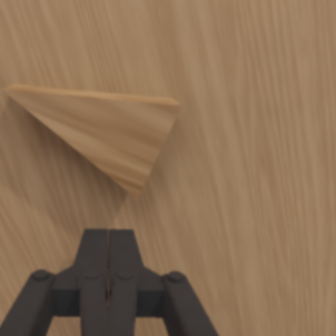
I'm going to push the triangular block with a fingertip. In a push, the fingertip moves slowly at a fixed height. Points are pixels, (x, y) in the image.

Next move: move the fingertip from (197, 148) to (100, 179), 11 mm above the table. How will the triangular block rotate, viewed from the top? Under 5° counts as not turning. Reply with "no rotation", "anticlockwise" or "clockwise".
clockwise
